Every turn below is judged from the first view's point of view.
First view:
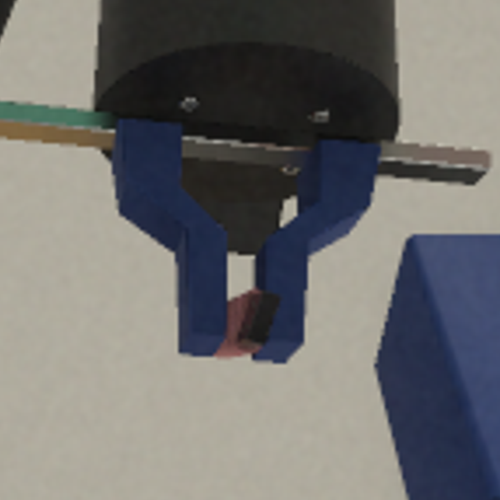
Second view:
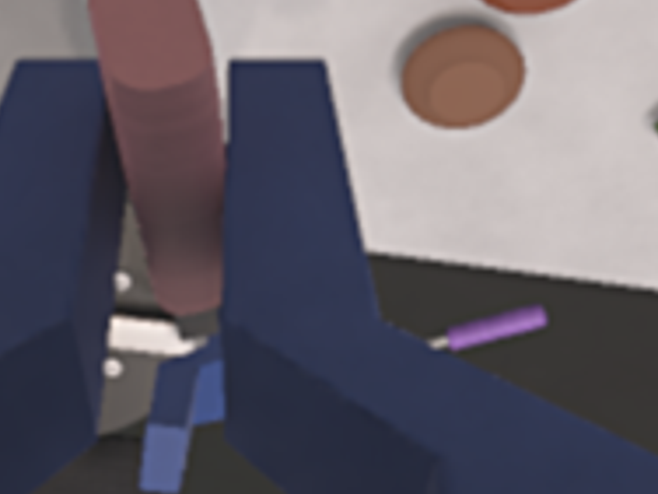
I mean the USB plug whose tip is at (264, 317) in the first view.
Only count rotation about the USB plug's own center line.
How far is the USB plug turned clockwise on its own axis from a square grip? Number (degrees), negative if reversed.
16
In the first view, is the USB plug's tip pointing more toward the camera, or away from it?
toward
